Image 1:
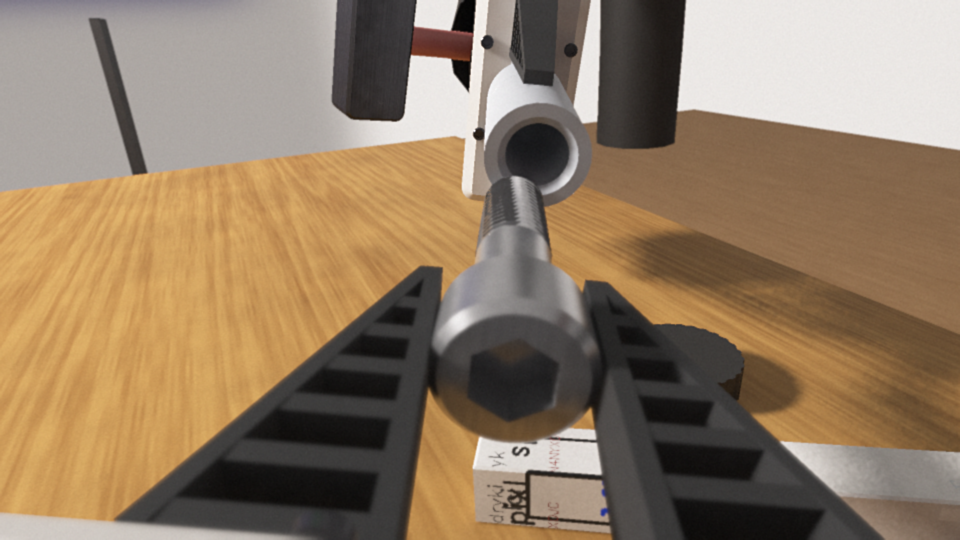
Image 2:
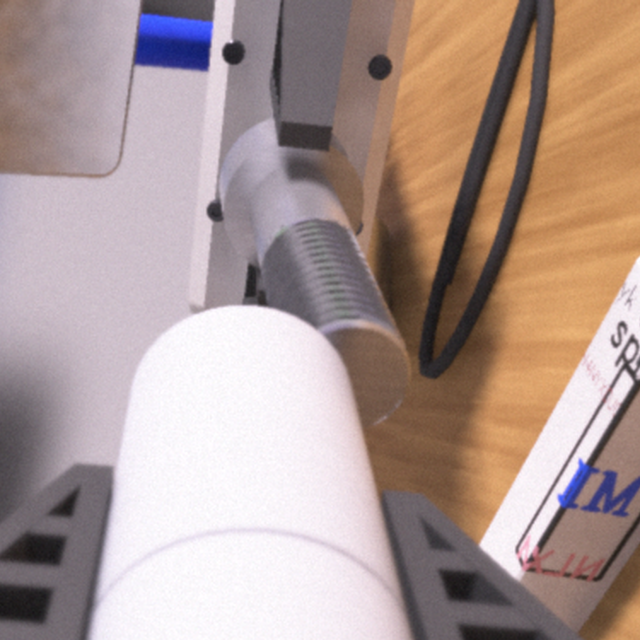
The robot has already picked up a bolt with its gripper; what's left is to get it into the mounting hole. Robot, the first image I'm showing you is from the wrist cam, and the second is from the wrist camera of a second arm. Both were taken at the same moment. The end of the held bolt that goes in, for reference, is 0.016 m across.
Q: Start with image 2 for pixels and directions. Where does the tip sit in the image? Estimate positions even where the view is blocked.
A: [348, 380]
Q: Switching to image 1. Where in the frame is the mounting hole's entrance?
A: [537, 157]
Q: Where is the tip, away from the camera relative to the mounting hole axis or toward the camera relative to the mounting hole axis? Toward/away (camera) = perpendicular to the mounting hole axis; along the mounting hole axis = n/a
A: Away
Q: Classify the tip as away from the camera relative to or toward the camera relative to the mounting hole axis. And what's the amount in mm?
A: Away, 11 mm
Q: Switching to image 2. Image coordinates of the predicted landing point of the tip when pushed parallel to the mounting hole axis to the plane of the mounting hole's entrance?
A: [349, 384]
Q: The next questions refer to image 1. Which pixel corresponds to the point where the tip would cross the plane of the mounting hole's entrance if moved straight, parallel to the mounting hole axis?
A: [513, 202]
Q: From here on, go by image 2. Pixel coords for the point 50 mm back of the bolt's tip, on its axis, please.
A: [301, 234]
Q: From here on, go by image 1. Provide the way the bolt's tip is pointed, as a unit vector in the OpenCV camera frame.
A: [0.06, -0.41, 0.91]
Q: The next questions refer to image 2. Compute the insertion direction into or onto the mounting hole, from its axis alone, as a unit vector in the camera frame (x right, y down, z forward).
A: [-0.04, 0.51, -0.86]
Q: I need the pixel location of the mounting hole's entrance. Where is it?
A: [240, 409]
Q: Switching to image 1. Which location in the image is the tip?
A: [513, 203]
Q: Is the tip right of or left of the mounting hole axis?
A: Left
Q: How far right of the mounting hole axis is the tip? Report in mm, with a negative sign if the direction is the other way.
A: -8
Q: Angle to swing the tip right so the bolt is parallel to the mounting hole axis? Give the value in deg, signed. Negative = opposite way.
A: -1
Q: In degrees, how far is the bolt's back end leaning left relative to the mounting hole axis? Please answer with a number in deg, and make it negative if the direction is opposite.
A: +1
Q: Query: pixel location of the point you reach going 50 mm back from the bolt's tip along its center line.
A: [513, 289]
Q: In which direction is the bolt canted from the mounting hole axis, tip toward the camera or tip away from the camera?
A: Away
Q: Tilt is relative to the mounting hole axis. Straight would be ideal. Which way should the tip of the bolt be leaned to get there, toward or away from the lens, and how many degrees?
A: Toward the lens, 3°
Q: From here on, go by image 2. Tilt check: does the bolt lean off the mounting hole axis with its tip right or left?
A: Right
